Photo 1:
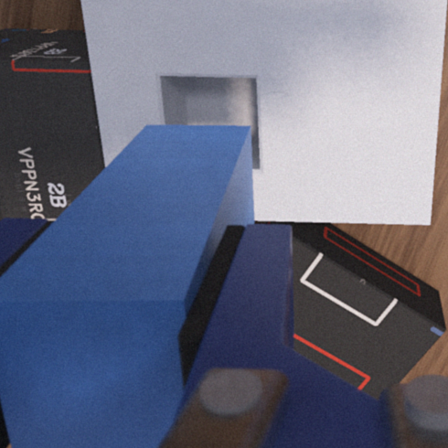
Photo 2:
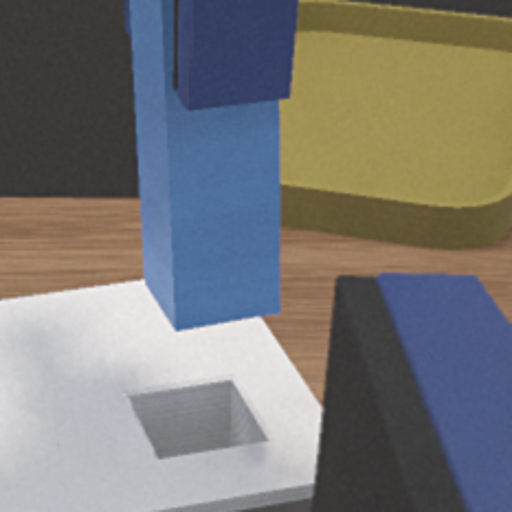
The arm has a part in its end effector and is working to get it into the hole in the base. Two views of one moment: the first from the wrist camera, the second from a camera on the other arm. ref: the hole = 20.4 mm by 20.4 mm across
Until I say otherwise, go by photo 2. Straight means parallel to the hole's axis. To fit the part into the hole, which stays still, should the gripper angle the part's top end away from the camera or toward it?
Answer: Angle the top end 3 degrees toward the camera.
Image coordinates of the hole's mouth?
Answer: (197, 414)
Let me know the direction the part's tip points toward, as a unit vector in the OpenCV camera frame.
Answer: [0.07, 0.88, 0.46]
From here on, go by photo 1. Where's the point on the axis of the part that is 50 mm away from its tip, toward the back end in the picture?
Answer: (136, 304)
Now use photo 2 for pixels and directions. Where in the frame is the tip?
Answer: (211, 298)
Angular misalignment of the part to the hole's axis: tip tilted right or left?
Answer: right
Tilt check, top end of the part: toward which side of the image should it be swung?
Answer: Right
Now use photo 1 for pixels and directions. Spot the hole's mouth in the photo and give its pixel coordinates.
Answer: (210, 124)
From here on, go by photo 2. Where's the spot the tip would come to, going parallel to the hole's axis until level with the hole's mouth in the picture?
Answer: (207, 403)
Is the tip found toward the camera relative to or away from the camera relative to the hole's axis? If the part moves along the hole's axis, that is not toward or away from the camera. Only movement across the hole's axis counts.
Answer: away
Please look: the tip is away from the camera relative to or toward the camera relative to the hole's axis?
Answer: away
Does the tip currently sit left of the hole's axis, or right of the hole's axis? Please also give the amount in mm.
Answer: right, 2 mm
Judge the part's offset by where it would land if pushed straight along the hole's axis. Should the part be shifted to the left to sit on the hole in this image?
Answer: Yes
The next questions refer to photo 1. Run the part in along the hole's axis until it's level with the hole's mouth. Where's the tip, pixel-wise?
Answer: (225, 138)
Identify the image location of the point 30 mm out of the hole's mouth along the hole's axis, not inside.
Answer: (175, 172)
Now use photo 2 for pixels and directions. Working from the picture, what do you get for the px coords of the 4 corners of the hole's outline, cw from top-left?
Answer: (127, 392), (232, 376), (269, 438), (158, 456)
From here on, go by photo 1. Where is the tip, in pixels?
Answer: (202, 174)
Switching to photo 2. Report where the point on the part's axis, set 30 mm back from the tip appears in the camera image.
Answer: (206, 139)
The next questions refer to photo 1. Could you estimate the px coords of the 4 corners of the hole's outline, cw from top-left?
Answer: (158, 76), (255, 78), (259, 170), (168, 168)
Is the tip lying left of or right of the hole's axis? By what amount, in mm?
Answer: right, 3 mm
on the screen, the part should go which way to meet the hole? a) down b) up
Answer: b
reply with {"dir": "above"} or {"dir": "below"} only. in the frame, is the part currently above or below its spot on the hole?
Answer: {"dir": "below"}
